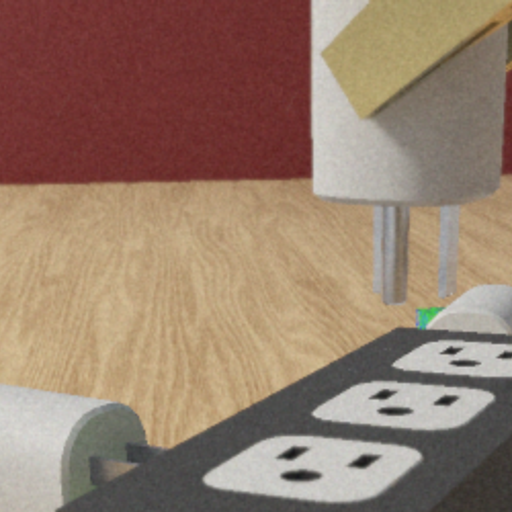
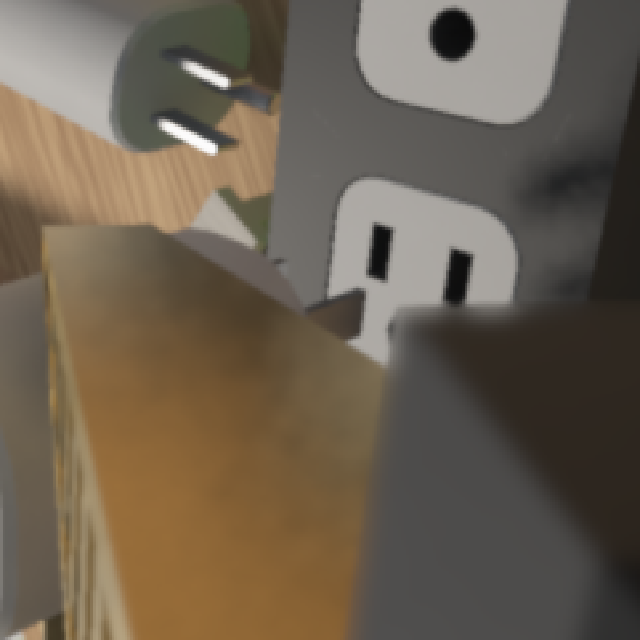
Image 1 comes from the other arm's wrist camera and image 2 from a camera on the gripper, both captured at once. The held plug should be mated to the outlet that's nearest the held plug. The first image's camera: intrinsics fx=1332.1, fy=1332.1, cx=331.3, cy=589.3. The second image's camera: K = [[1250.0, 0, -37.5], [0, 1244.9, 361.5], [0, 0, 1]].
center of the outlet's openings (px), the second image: x=412, y=299
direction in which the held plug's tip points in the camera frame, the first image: [0.00, 0.92, 0.38]
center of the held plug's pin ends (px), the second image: x=317, y=330
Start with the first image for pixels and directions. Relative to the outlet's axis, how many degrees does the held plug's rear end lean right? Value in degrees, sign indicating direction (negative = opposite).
1
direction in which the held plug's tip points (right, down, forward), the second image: [0.81, -0.28, 0.52]
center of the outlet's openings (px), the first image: x=406, y=403
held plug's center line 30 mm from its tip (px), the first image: x=409, y=124
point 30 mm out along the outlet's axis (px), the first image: x=408, y=240
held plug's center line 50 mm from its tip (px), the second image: x=24, y=449
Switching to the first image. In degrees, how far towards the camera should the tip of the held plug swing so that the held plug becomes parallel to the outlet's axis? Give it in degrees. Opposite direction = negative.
0
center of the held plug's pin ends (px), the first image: x=405, y=298
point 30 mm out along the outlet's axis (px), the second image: x=266, y=357
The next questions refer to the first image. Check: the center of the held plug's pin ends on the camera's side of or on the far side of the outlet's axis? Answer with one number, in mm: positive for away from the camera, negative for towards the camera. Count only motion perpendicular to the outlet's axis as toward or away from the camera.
0.8
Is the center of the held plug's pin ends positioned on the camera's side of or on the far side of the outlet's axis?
far side
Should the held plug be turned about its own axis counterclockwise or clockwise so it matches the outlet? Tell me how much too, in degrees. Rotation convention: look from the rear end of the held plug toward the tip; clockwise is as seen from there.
0 deg
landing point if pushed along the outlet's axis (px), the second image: x=409, y=294
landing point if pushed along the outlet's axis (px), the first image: x=403, y=402
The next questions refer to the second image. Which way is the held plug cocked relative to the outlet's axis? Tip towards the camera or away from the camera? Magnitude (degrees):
0 deg
